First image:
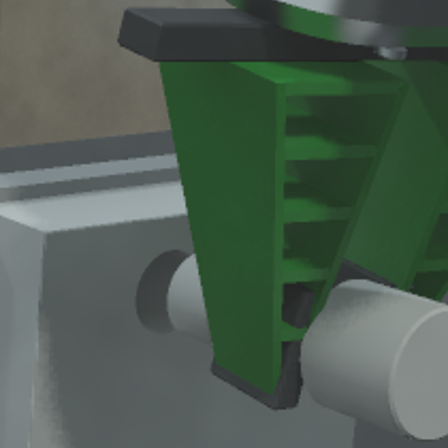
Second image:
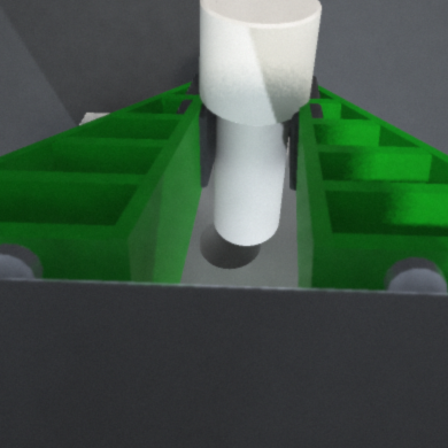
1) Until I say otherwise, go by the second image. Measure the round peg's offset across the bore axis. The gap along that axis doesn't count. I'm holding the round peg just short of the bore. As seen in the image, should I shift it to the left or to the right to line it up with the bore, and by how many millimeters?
To the left, 3.5 mm
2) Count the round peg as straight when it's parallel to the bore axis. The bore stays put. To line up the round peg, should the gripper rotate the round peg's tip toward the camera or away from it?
Rotate the tip 2° toward the camera.
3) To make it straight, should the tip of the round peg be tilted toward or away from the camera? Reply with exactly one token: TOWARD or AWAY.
TOWARD
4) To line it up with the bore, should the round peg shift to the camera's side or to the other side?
the other side
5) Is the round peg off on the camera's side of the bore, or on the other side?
the camera's side
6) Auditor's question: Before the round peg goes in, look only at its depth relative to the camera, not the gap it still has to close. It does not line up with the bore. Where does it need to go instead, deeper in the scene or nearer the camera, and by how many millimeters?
Deeper in the scene, 3.1 mm
